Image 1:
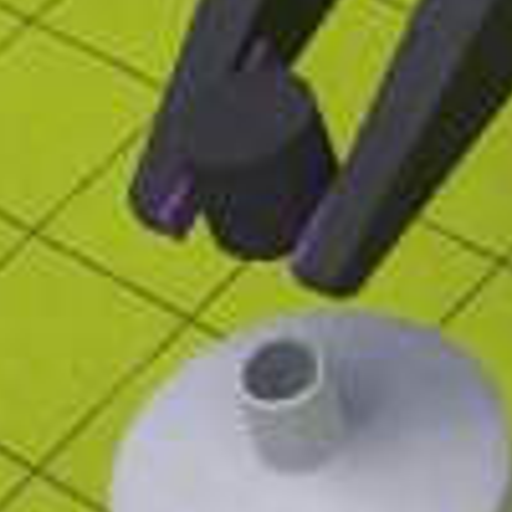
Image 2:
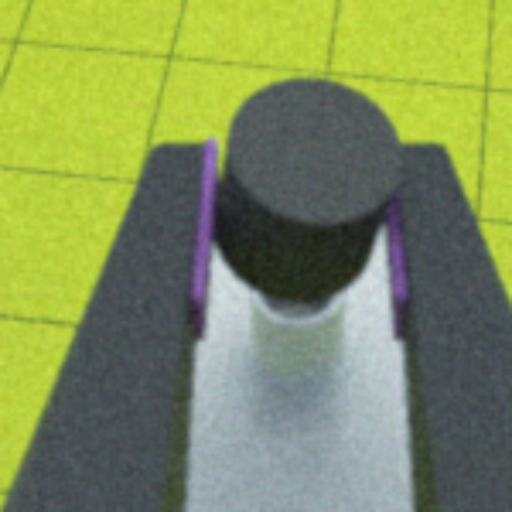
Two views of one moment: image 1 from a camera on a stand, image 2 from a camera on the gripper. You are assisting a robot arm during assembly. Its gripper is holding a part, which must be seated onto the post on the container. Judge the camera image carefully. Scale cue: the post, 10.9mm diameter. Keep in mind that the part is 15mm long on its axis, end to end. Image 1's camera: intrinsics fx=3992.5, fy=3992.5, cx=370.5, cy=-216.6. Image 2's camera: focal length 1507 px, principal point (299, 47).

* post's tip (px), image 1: (279, 371)
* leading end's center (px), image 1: (280, 214)
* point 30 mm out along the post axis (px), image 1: (225, 195)
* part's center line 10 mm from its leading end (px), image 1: (255, 147)
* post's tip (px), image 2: (297, 285)
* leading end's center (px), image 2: (293, 232)
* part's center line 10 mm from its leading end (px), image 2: (308, 175)
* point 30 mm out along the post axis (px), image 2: (297, 114)
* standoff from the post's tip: 20 mm
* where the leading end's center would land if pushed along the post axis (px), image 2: (294, 338)
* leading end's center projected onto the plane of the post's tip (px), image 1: (315, 330)
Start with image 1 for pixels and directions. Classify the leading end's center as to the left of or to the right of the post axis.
right
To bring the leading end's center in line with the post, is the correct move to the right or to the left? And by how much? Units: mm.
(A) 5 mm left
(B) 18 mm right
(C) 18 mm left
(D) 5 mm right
A
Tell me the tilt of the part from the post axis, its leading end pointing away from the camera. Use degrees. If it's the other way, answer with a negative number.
-8
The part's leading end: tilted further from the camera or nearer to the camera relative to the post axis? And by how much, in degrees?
8 degrees nearer
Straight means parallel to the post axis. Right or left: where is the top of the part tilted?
left
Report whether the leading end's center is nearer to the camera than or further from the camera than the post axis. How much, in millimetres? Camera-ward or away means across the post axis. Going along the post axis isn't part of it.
4 mm further
